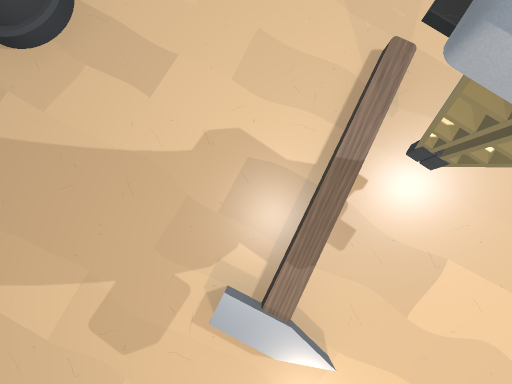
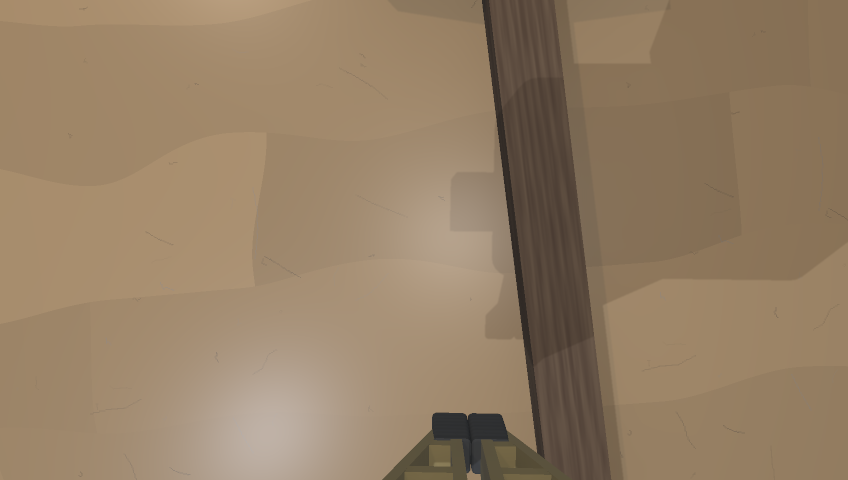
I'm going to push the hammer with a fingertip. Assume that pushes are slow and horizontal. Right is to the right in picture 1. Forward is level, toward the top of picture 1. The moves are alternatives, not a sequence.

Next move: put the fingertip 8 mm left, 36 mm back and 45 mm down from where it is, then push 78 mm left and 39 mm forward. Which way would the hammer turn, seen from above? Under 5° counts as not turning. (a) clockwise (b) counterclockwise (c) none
b

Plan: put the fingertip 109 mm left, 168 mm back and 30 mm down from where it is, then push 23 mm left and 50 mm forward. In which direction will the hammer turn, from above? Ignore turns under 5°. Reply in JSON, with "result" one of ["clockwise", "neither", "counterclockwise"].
{"result": "clockwise"}

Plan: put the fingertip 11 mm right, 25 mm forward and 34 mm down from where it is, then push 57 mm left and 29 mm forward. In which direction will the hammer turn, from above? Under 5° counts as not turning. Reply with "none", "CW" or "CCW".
CCW

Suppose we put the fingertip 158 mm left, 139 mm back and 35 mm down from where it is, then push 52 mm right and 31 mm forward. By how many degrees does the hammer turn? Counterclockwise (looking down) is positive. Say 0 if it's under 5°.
-8

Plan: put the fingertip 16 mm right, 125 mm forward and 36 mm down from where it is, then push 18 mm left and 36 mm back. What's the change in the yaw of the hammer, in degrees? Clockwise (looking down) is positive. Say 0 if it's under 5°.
0

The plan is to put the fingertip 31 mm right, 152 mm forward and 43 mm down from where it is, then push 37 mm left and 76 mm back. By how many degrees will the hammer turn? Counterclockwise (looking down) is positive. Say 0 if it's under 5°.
0

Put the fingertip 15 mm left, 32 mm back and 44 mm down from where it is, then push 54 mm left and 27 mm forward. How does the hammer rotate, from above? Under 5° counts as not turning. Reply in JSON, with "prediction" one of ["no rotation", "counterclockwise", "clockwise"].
{"prediction": "counterclockwise"}

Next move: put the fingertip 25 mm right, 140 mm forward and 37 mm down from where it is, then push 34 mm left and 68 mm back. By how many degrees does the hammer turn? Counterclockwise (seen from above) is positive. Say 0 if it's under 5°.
0

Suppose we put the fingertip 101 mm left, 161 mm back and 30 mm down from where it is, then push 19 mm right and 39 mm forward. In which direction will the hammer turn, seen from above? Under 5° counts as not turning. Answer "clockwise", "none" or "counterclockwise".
counterclockwise

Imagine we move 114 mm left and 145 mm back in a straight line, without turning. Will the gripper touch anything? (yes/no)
no
